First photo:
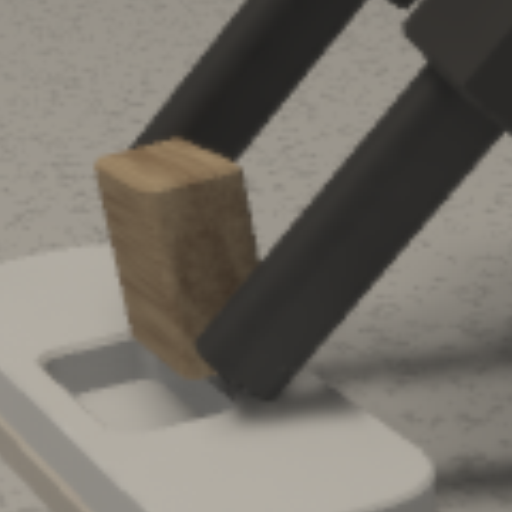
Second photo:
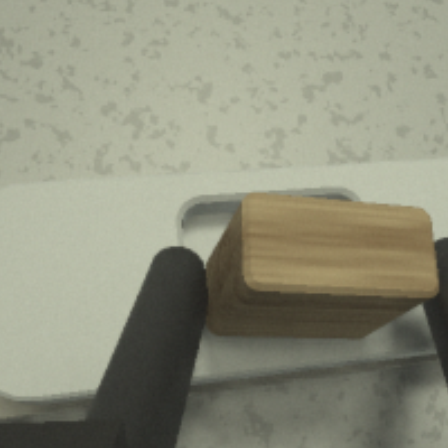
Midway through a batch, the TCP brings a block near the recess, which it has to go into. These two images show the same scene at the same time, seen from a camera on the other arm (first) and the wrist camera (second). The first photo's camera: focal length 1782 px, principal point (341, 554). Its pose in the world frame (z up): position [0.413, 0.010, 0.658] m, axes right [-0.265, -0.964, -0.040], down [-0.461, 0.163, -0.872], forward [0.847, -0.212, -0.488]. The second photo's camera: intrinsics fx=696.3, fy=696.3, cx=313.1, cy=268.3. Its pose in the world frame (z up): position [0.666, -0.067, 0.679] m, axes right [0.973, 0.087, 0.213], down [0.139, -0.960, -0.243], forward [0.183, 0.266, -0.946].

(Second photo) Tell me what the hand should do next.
Tilt the block's tail end 7 deg left and 5 deg down in the image, pivoting on its leading end. Roll it 6 deg counterclockwise, as seen from its tail end. Move the block 1.8 mm left and 12.2 mm up in the image. Then slide it straight in.
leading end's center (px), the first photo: (202, 347)
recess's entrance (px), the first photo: (135, 378)
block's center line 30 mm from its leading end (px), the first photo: (166, 170)
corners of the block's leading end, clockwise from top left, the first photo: (135, 337), (213, 316), (274, 358), (189, 382)
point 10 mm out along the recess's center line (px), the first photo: (130, 321)
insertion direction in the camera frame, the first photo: [0.04, 0.87, 0.49]
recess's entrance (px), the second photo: (277, 243)
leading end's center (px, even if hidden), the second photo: (287, 298)
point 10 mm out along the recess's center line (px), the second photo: (285, 229)
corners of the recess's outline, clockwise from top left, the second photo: (179, 202), (356, 190), (372, 283), (190, 302)
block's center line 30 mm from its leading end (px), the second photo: (342, 247)
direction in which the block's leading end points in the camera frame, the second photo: [-0.33, 0.32, 0.89]
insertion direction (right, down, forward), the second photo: [-0.21, 0.24, 0.95]
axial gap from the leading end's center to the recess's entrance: 2.6 mm
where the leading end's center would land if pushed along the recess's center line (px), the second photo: (285, 301)
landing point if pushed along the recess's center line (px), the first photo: (203, 361)
